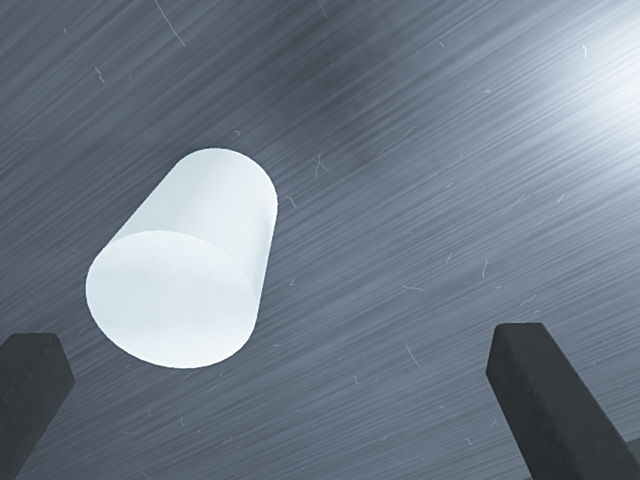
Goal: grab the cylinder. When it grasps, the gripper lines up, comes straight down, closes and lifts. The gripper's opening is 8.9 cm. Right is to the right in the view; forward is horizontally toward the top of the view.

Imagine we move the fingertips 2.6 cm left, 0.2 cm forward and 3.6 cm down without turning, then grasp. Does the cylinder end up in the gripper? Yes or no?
Yes
